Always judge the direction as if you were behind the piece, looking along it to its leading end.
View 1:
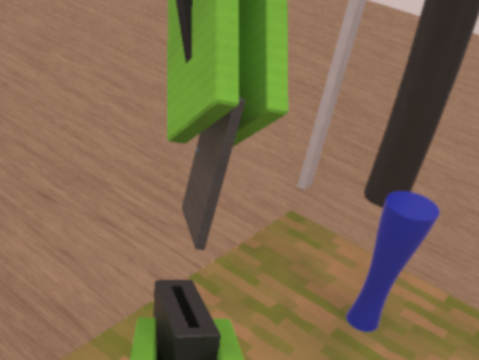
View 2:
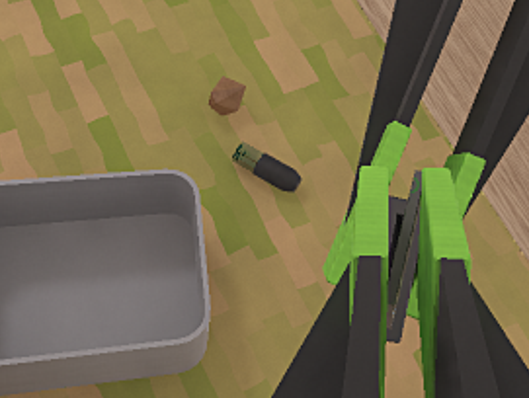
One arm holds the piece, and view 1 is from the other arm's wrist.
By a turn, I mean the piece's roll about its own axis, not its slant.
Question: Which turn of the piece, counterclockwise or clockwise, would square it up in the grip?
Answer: counterclockwise
